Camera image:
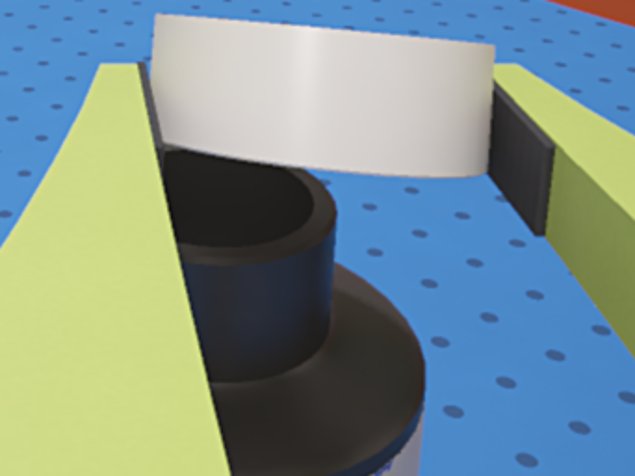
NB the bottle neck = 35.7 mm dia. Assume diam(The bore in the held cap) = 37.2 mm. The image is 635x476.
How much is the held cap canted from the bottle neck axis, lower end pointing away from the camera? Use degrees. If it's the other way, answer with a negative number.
-20

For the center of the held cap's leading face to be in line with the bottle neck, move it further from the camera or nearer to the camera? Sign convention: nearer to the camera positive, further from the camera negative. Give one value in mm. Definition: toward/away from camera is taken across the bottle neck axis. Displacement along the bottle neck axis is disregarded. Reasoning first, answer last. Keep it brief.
Lower end at (310, 151), bottle neck at (209, 193)
Gap along the axis ≈ 13.9 mm
Pushed straight on, it lands at (304, 249)
Its miss has a component of 46.6 px nearer to the camera
Scale that way ≈ 3.62 px/mm
Offset = 46.6 / 3.62 = 12.9 mm
So: -12.9

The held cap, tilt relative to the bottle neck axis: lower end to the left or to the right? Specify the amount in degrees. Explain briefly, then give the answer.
Lower end at (310, 151)
10 mm back along its center line: (316, 72)
If it were straight, that would be at (315, 77)
The difference has a component of 2.3 px to the right
At about 8.12 px/mm, that's 2.3 / 8.12 = 0.3 mm
Its upper end leans asin(0.3 / 10) = 2° that way, so its lower end points to the left
So: 2° left

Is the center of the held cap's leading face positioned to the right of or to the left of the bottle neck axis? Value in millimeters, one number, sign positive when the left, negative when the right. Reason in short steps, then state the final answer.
Lower end at (310, 151), bottle neck at (209, 193)
Gap along the axis ≈ 13.9 mm
Pushed straight on, it lands at (304, 249)
Its miss has a component of 98.0 px to the right
Scale that way ≈ 7.48 px/mm
Offset = 98.0 / 7.48 = 13.1 mm
So: -13.1

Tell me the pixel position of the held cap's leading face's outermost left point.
(146, 132)

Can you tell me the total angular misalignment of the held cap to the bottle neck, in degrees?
20
